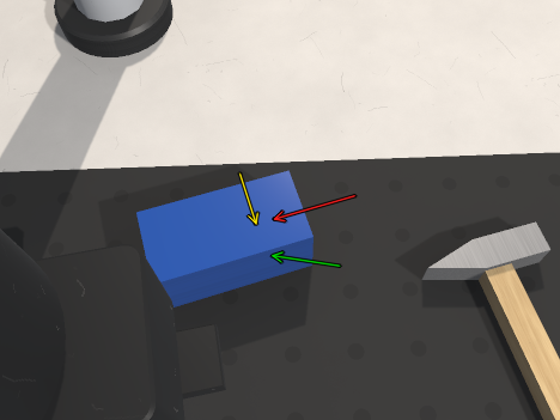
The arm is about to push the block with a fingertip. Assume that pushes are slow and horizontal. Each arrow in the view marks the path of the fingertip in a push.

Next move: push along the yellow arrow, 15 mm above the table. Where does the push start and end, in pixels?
From (239, 173) to (256, 223)

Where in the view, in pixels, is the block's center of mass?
(228, 240)

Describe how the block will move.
It slides, and turns clockwise by about 20° (seen from above).
